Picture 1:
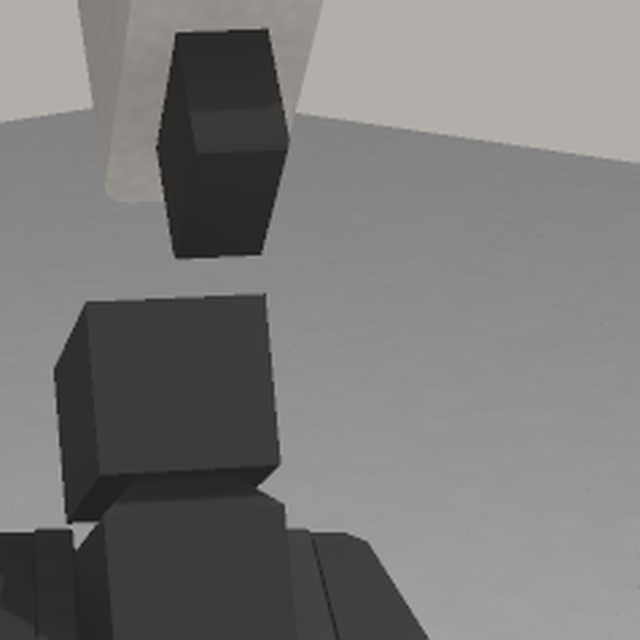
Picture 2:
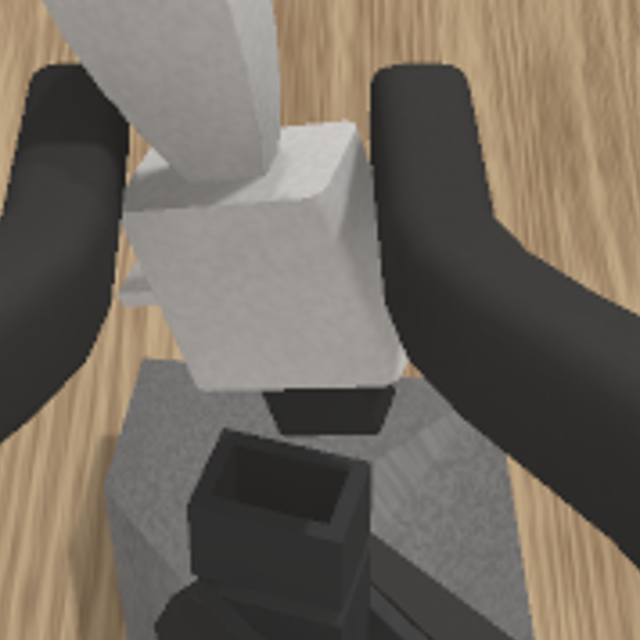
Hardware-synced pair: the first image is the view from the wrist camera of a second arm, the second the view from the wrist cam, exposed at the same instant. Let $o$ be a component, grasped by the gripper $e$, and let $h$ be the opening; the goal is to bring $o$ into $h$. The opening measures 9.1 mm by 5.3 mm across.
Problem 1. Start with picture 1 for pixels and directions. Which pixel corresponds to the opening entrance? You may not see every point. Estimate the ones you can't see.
[154, 333]
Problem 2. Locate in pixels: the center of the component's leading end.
[230, 206]
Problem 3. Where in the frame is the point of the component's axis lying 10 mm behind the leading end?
[200, 34]
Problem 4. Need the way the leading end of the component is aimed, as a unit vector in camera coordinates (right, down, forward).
[0.11, 0.90, -0.43]
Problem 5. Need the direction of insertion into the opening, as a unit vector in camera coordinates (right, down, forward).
[0.08, 0.99, -0.10]
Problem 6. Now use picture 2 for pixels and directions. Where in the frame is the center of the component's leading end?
[339, 416]
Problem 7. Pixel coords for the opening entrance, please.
[280, 483]
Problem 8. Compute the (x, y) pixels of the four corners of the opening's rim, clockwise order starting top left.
[234, 444], [349, 471], [329, 524], [210, 495]
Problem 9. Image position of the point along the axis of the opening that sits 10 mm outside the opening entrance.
[278, 386]
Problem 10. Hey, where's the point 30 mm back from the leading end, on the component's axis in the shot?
[196, 78]
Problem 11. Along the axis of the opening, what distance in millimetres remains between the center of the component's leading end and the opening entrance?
4.8 mm
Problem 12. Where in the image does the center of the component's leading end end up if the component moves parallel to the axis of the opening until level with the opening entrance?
[339, 461]
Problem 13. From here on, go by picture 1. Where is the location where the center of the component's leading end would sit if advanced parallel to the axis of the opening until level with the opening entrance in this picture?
[240, 309]
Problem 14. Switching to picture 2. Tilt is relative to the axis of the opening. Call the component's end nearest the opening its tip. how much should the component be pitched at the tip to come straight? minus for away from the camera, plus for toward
-6°
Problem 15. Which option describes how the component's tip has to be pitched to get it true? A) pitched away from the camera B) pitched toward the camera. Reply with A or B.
A
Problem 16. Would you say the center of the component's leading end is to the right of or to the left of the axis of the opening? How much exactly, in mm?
Right, 4.4 mm
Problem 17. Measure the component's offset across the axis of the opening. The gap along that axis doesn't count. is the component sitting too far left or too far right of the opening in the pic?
too far right
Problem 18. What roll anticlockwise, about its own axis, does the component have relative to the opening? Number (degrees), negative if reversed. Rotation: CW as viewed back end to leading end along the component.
-1
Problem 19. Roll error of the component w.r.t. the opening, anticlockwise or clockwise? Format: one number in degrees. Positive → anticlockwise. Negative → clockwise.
-1
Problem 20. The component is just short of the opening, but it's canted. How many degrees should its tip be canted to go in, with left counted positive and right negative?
+18°
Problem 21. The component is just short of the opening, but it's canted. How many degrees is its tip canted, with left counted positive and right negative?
-18°
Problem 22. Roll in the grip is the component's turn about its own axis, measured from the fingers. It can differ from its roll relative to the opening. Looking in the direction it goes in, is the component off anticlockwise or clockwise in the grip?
clockwise
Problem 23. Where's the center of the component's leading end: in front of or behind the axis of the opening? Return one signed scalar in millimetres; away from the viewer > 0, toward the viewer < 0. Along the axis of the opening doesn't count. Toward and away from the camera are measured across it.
+2.1
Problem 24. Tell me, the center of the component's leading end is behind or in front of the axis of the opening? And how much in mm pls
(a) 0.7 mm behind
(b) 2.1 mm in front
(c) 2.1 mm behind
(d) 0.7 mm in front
c
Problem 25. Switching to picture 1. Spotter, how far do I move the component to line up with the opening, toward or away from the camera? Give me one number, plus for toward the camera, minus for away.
-2.8 mm
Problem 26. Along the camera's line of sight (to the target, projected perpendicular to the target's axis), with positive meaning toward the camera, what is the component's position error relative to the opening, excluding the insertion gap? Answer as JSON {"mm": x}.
{"mm": 2.8}
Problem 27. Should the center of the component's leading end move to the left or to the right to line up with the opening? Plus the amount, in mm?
Left, 4.0 mm
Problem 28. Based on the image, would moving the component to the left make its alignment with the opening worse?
No
